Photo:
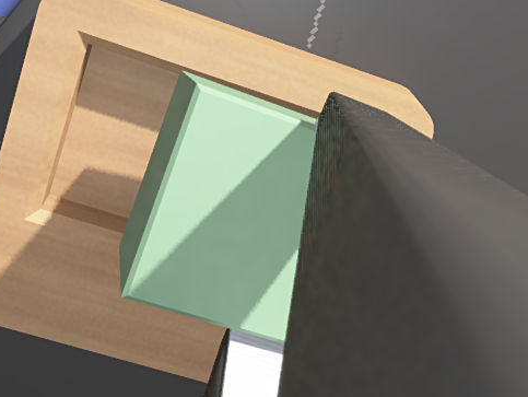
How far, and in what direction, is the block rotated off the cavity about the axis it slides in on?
2 degrees clockwise

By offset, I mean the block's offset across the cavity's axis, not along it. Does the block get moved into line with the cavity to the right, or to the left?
left

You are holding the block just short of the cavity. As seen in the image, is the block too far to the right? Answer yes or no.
Yes

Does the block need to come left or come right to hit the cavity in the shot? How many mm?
Left, 15.1 mm

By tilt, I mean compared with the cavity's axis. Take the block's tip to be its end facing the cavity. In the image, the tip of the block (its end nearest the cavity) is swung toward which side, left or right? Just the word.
left

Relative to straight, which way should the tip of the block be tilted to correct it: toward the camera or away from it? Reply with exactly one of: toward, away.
toward

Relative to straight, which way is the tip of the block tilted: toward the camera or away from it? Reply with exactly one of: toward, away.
away

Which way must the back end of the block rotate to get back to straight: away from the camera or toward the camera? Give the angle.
Away from the camera, 9°

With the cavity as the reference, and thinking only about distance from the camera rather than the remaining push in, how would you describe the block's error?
Further from the camera than the target

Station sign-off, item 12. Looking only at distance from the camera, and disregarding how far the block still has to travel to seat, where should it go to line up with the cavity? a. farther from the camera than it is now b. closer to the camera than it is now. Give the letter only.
b

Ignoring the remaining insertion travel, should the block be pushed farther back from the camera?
No.
